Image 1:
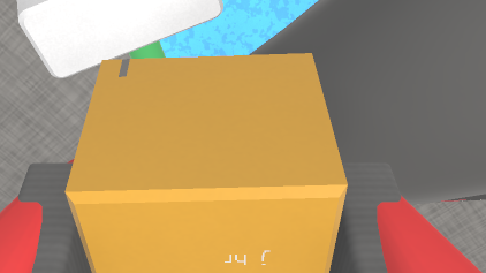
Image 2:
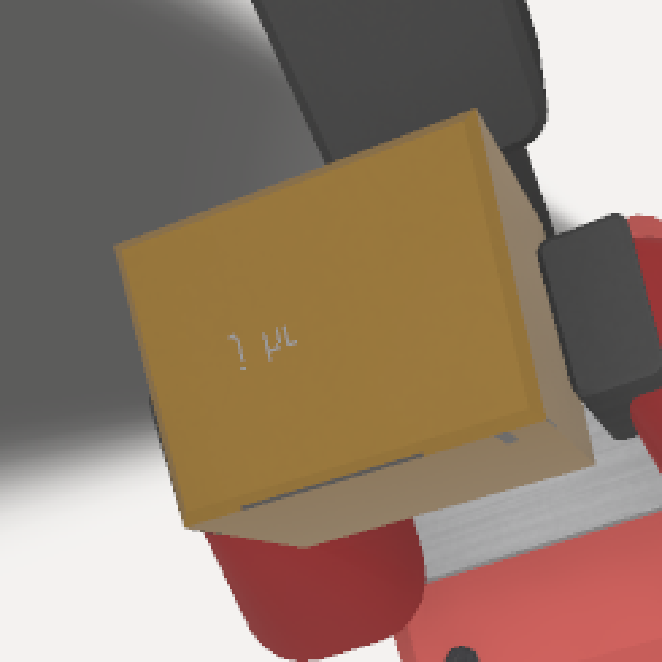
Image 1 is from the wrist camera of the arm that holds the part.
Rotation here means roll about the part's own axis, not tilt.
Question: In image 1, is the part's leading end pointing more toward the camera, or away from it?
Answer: away
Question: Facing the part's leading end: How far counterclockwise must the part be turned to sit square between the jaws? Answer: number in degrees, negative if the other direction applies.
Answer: +2
